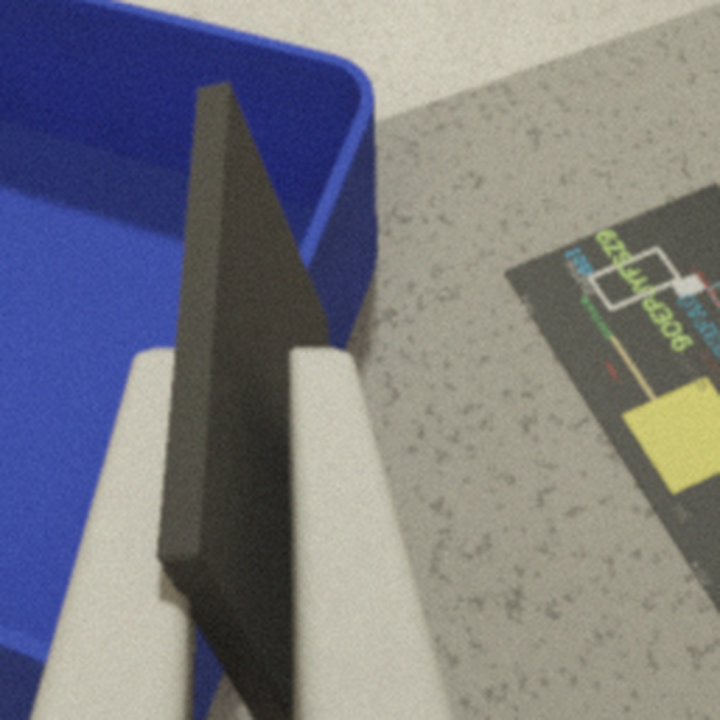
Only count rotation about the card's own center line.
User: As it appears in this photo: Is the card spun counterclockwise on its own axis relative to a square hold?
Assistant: Yes

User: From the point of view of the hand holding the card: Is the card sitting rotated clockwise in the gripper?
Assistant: No

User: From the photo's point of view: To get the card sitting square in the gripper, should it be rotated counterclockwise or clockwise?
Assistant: Clockwise

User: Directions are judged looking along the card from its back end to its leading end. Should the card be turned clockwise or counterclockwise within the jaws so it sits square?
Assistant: Clockwise
